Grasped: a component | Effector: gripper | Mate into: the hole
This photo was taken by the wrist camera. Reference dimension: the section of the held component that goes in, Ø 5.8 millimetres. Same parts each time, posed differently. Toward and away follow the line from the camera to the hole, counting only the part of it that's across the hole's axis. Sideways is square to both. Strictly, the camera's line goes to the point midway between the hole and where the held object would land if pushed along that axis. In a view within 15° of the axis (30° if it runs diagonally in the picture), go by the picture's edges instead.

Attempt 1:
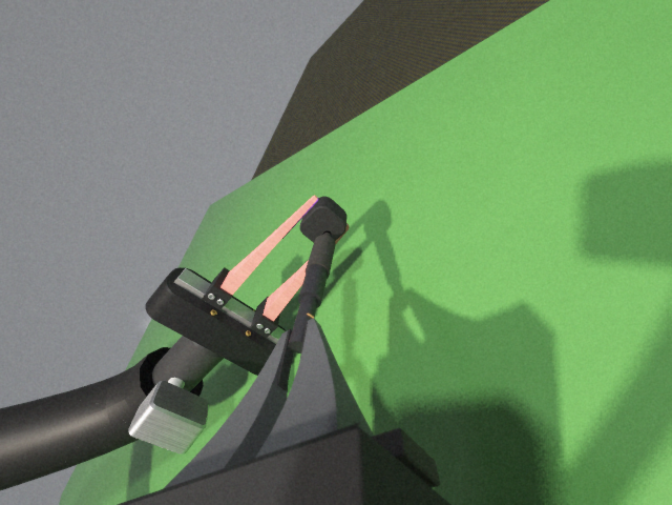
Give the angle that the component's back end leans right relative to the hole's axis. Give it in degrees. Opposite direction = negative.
-3
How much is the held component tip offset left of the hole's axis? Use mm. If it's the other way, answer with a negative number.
0.1
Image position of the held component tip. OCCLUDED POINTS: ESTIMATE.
x=327, y=235

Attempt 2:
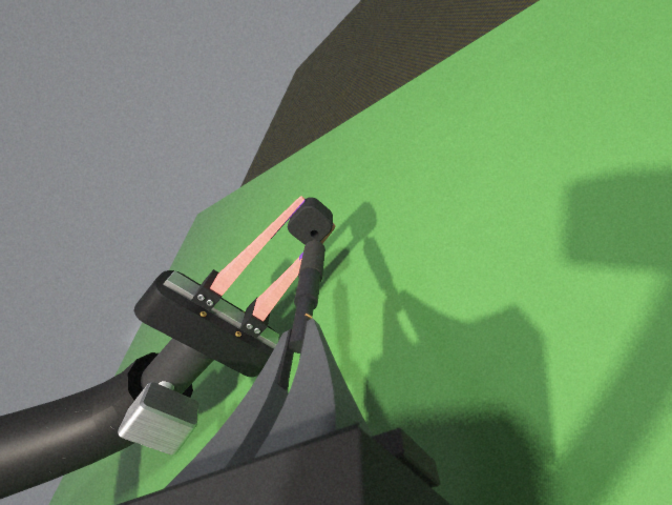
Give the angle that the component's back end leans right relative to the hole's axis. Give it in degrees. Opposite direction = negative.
0
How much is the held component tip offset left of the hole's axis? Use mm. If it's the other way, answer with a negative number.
-2.3
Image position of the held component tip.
x=316, y=241

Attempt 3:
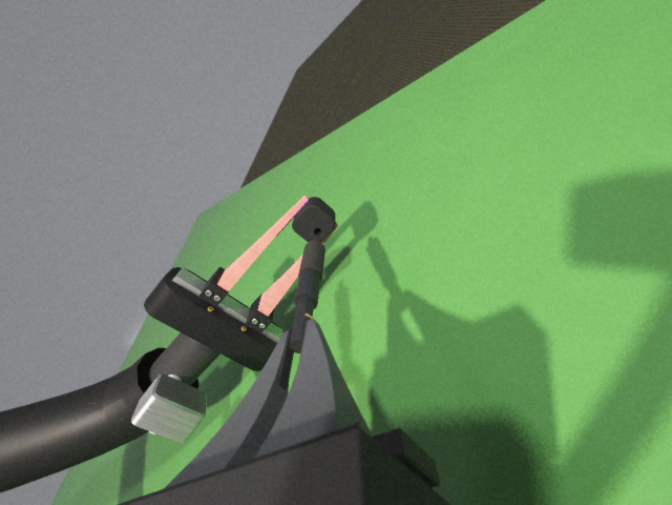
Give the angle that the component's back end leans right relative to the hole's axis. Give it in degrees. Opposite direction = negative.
0
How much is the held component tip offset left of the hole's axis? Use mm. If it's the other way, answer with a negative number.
0.0
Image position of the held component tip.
x=316, y=241

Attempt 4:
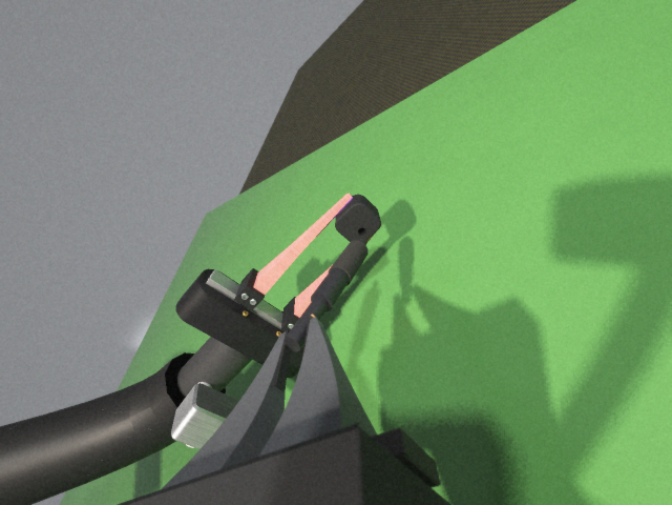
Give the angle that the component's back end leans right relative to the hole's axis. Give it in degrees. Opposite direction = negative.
-23
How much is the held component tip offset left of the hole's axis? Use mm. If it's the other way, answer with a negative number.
-0.1
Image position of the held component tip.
x=363, y=241

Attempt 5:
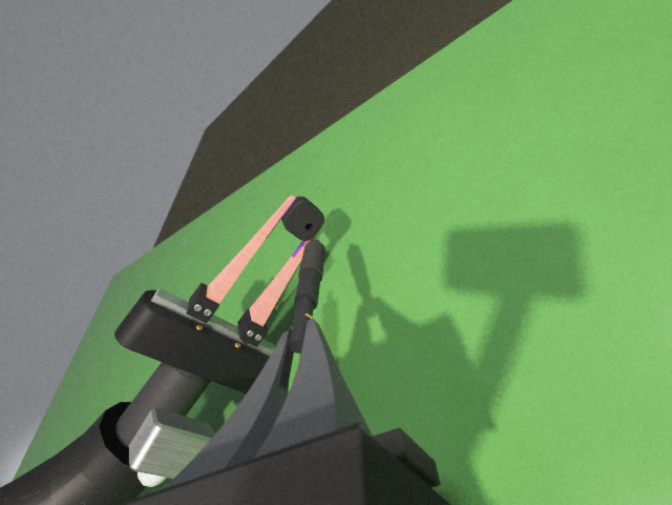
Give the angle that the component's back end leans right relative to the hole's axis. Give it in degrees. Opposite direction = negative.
-19
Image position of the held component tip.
x=316, y=241

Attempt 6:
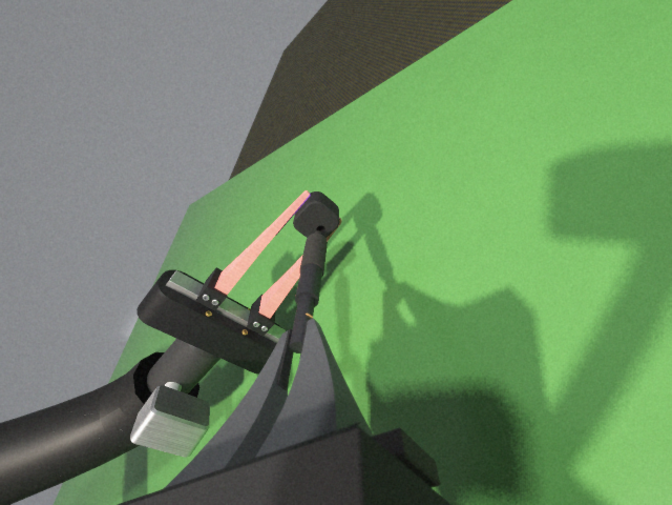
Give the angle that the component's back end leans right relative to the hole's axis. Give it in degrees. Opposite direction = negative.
-3
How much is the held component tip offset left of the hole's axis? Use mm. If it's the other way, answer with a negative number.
1.9
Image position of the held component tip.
x=318, y=233

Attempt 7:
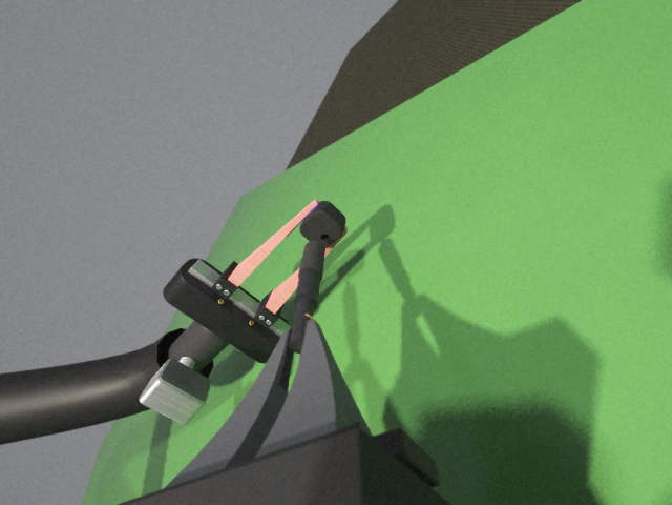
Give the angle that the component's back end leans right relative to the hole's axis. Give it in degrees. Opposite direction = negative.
7
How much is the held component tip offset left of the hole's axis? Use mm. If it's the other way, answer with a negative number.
5.0
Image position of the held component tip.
x=316, y=241
